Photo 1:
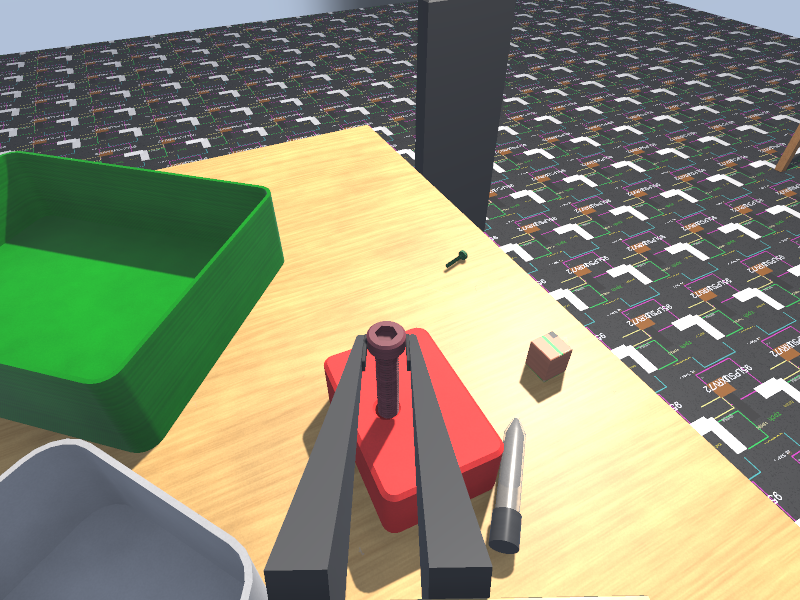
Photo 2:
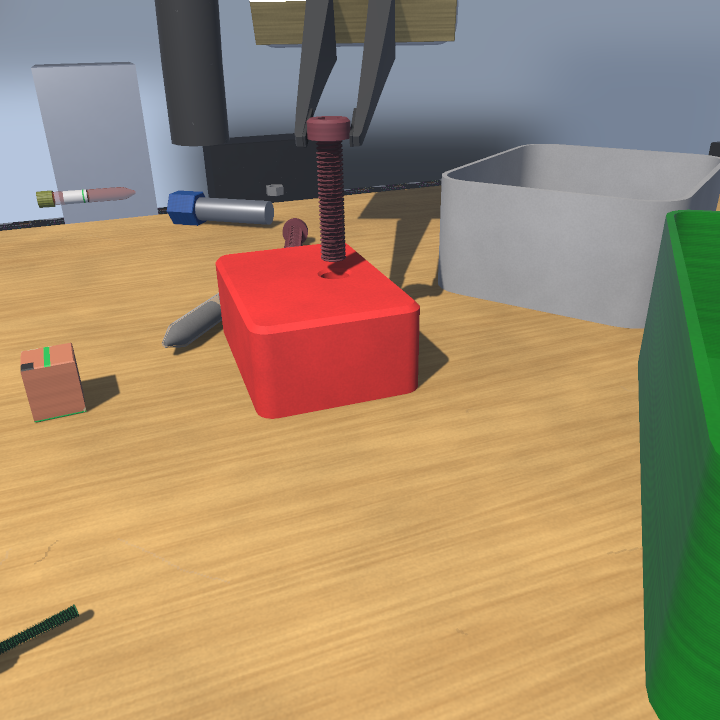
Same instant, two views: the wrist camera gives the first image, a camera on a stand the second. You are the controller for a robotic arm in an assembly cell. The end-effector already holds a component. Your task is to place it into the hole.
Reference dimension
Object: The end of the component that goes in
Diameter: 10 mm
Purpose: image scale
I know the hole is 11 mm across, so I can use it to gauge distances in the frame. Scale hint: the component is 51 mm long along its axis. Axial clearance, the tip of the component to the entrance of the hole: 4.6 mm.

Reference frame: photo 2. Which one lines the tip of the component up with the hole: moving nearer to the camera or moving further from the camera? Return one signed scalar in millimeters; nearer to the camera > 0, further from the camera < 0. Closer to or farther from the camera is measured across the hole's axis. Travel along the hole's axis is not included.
4.4
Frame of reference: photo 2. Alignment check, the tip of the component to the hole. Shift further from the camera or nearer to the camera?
Nearer
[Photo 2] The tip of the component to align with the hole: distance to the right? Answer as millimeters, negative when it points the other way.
0.4
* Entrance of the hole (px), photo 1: (386, 407)
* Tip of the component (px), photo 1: (388, 409)
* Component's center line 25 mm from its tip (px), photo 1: (387, 375)
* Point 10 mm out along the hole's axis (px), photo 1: (386, 395)
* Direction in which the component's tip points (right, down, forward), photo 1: [0.00, 0.73, 0.68]
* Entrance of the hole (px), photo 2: (335, 273)
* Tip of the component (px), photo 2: (333, 258)
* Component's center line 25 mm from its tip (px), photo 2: (331, 193)
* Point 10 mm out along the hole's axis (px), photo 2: (334, 248)
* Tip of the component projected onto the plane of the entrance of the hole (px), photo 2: (333, 269)
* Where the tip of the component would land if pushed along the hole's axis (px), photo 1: (388, 415)
